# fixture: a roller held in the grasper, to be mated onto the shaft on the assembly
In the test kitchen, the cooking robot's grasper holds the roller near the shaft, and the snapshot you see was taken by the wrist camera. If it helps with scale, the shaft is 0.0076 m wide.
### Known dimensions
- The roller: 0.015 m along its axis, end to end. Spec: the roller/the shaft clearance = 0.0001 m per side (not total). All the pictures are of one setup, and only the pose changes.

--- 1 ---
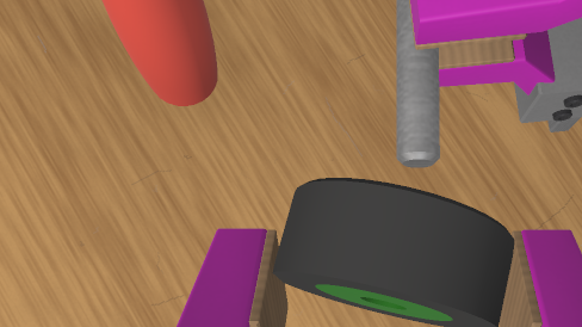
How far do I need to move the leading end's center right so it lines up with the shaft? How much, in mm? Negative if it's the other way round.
2

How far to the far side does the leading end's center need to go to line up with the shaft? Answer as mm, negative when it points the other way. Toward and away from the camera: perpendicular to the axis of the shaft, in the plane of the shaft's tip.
3
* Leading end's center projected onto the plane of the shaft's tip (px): (404, 158)
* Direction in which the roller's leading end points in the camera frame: [0.24, -0.95, 0.19]

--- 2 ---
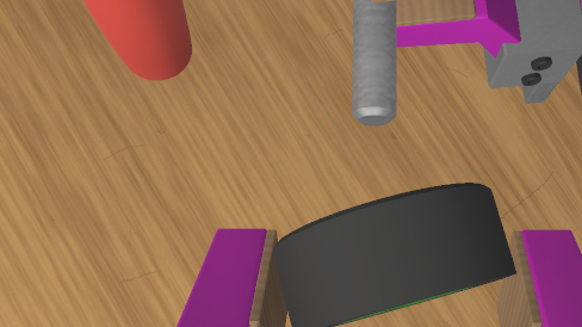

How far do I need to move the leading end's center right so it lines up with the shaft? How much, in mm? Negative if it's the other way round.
-1
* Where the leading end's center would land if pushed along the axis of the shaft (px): (381, 120)
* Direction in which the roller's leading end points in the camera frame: [-0.27, -0.96, 0.12]

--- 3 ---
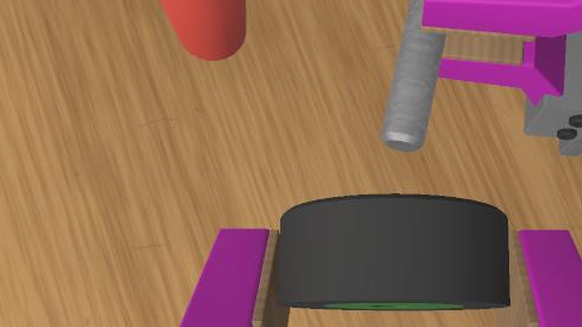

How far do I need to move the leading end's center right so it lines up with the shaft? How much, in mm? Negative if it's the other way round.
-1

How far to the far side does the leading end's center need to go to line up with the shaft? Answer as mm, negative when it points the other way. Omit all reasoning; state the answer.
1
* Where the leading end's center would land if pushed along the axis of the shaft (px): (408, 146)
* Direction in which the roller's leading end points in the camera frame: [0.00, -0.99, 0.14]

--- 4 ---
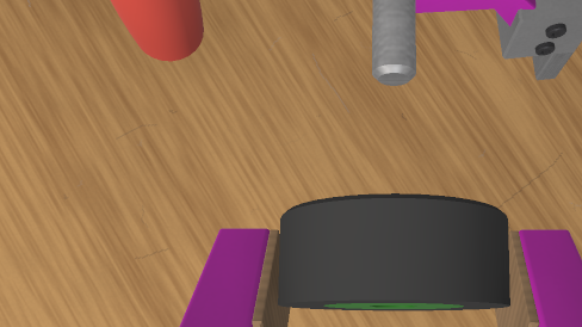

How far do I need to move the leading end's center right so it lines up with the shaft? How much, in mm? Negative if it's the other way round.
0

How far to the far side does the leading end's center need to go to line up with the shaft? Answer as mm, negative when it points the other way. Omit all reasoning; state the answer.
0
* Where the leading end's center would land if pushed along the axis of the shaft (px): (394, 79)
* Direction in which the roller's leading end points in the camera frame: [0.00, -0.99, 0.14]

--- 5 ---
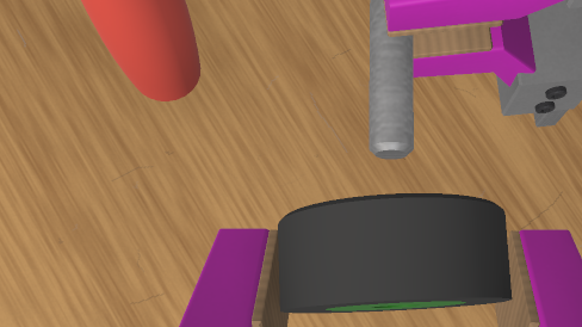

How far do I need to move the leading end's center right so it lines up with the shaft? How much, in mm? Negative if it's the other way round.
0

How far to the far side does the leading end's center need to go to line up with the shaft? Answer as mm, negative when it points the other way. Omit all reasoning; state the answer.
0
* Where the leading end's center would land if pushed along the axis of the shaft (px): (391, 154)
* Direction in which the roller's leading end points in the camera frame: [-0.05, -0.99, 0.14]

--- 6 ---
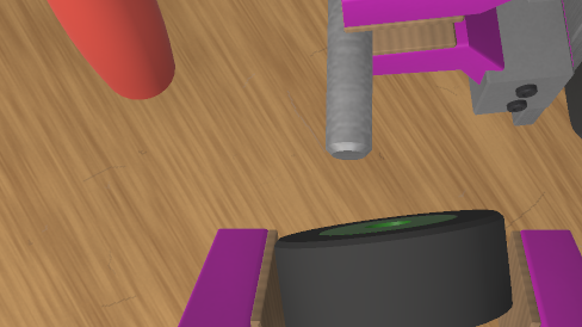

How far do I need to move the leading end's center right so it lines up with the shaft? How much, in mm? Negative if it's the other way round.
-6

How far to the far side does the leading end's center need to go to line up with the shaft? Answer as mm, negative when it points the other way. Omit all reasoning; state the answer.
-2
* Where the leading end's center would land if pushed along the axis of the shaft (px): (387, 159)
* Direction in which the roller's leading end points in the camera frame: [-0.13, -0.99, -0.11]

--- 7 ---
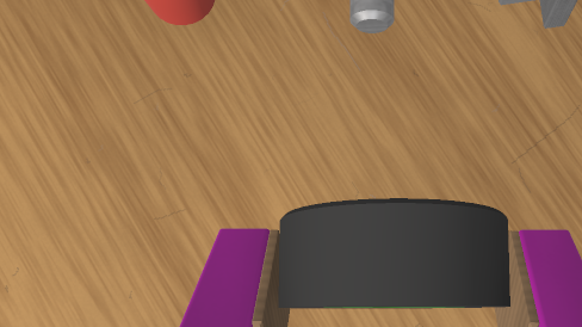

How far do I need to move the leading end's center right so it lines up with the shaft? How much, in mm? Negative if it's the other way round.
-4

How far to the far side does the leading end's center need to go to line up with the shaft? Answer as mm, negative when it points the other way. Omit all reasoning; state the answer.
0
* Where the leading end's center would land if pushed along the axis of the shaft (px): (393, 25)
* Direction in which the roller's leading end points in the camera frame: [0.00, -0.99, 0.11]

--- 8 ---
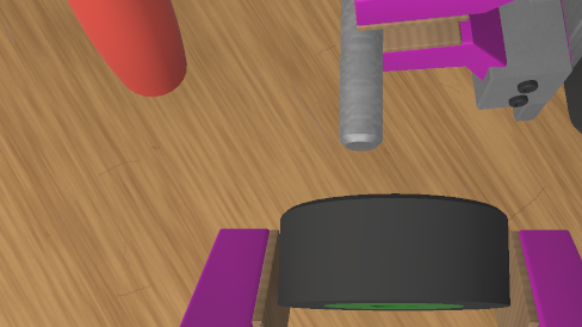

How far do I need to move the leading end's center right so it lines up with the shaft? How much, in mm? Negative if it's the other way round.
-6

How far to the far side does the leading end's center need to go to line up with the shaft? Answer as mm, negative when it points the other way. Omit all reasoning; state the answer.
2
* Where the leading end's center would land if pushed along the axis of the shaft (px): (393, 142)
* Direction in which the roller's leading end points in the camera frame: [0.00, -0.99, 0.14]
